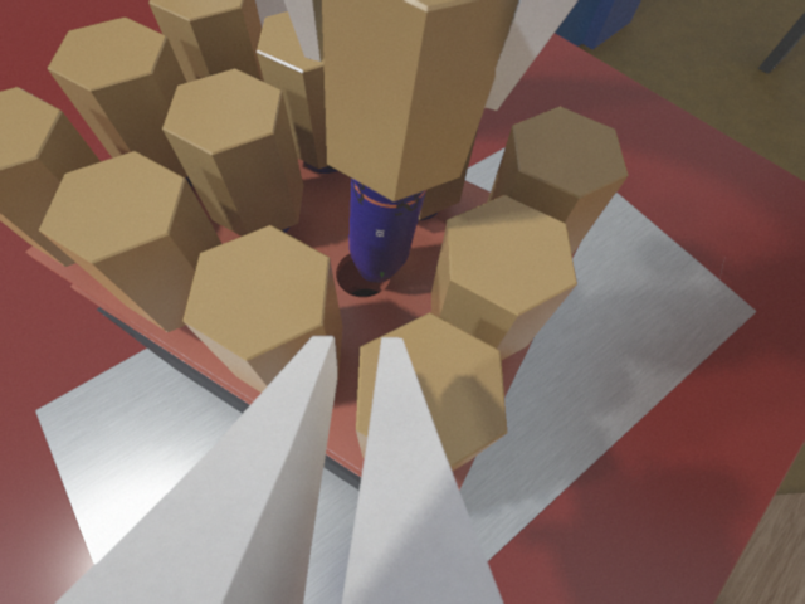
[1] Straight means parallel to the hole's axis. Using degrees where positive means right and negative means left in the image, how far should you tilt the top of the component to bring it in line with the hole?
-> -5°
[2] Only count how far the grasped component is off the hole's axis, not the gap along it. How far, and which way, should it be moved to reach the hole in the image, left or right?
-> 5.6 mm left
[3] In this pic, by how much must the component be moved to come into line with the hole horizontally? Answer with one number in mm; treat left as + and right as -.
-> +5.6 mm
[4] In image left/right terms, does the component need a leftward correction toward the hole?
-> Yes
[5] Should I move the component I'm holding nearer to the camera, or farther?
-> I should move it farther.
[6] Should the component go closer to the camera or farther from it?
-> Farther
